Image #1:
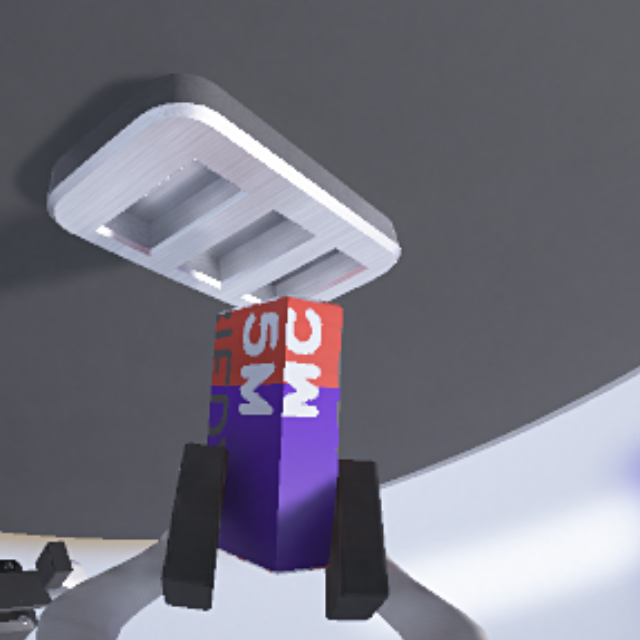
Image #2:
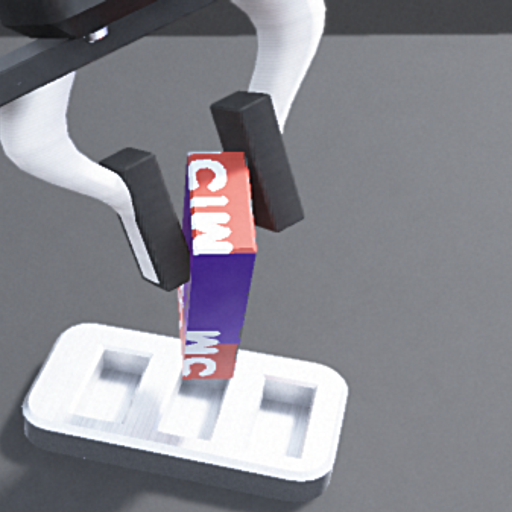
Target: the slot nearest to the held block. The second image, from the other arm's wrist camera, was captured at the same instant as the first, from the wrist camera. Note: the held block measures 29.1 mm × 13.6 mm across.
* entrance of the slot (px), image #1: (244, 252)
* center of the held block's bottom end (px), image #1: (275, 308)
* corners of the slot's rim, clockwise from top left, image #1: (181, 267), (273, 213), (311, 236), (220, 285)
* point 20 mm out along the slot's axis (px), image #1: (254, 327)
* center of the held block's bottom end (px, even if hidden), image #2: (204, 334)
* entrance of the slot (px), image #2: (194, 397)
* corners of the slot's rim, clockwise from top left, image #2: (182, 360), (230, 369), (208, 438), (156, 427)
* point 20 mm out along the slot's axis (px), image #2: (199, 341)
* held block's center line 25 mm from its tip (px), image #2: (211, 279)
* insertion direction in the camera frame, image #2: [0.00, 0.72, 0.69]
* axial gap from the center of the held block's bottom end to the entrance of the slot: 17.8 mm
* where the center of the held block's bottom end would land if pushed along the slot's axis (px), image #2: (201, 383)
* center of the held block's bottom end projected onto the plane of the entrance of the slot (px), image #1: (265, 241)
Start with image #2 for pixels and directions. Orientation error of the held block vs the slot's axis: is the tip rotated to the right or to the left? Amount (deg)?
1.3° left
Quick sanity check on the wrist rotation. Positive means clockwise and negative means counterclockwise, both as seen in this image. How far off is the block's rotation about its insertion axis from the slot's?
-17.3°
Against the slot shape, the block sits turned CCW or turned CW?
CCW
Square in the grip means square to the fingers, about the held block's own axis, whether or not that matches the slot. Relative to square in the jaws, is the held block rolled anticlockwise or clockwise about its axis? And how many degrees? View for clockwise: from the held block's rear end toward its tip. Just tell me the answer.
30.1° clockwise
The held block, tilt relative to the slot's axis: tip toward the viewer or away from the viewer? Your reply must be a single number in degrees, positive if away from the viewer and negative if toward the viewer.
18.7
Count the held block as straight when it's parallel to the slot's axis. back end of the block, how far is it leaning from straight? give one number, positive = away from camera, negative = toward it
-18.7°
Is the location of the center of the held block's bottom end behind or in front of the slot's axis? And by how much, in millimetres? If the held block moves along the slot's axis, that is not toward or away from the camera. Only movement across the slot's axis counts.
6.2 mm behind
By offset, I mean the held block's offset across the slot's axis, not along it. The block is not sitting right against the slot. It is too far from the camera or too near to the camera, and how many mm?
Too far from the camera, by 6.2 mm.
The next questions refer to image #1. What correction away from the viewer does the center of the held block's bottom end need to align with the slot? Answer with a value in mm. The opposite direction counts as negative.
3.6
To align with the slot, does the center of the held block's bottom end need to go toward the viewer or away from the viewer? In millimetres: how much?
3.6 mm away
